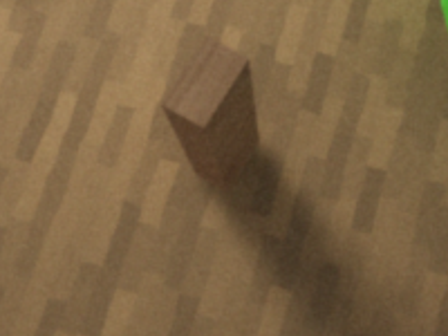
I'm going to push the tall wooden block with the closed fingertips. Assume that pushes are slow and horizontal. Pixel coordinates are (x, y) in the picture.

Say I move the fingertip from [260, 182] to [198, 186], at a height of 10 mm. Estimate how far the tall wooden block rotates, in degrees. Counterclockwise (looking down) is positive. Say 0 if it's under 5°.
-42
